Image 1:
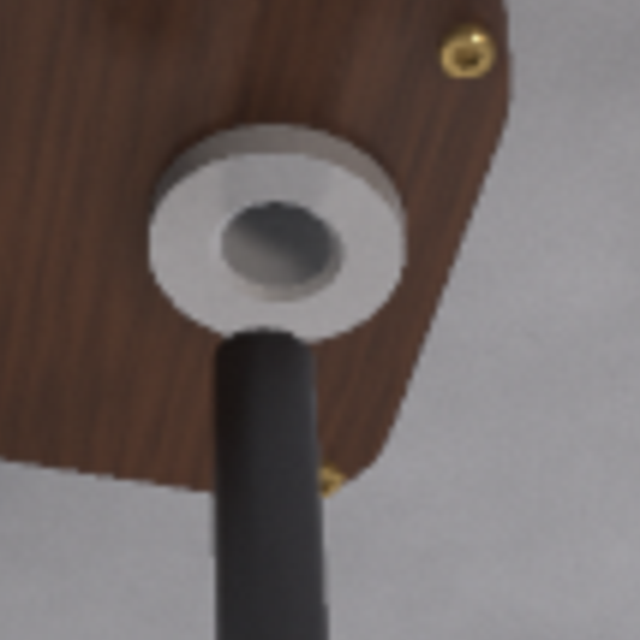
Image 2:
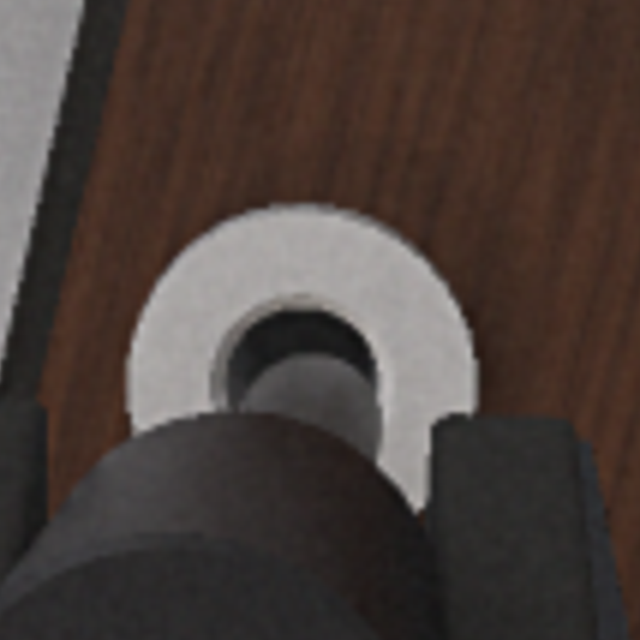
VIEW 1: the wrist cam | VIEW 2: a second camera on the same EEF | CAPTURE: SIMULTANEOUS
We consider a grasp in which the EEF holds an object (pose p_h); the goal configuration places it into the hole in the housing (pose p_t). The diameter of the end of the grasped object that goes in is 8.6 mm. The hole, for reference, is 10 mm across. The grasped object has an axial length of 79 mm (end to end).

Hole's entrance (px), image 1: (276, 252)
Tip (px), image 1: (262, 356)
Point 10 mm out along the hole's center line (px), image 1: (273, 331)
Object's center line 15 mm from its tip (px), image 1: (267, 491)
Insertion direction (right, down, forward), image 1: [-0.02, -0.79, 0.62]
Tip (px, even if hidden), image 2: (313, 423)
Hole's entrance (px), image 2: (302, 385)
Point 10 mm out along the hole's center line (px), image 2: (299, 415)
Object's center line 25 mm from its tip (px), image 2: (282, 501)
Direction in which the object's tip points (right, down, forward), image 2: [0.03, -0.13, 0.99]
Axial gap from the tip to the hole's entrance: 12.8 mm
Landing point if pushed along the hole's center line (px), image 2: (316, 383)
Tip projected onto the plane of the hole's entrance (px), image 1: (266, 253)
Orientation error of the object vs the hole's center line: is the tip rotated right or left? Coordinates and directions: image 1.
Left
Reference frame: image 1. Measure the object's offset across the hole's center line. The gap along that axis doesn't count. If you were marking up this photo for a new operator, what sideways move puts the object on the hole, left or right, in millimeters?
Right, 0.9 mm
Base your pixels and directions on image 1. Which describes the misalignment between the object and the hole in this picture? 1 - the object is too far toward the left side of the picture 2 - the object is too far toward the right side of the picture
1
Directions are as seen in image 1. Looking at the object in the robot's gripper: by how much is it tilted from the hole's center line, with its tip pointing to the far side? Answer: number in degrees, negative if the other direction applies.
-2
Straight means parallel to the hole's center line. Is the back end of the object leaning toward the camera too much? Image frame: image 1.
No
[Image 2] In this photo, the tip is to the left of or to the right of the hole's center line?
Right
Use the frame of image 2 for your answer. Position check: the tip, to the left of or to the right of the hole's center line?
Right
